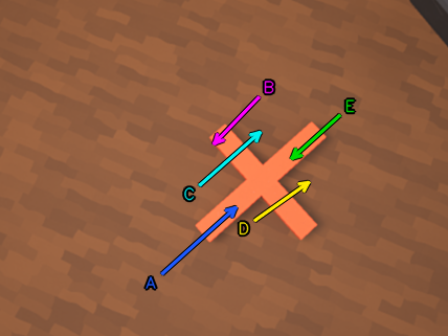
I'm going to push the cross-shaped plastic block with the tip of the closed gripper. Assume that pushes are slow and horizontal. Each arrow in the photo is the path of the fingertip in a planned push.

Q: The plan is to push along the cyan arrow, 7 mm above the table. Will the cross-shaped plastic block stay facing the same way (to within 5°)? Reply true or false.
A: false
